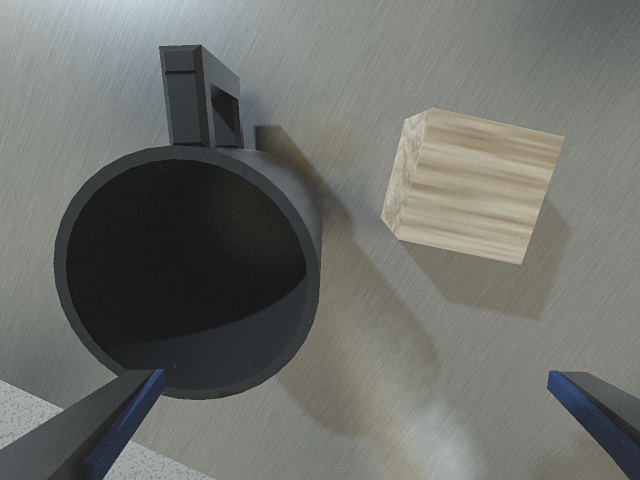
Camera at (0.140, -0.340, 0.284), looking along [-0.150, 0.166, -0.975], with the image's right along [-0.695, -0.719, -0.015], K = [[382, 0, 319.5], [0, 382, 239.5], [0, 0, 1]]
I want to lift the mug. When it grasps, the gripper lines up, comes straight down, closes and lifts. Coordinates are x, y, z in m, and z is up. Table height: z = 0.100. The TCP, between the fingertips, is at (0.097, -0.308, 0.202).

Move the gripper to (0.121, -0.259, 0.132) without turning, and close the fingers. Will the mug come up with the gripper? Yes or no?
No
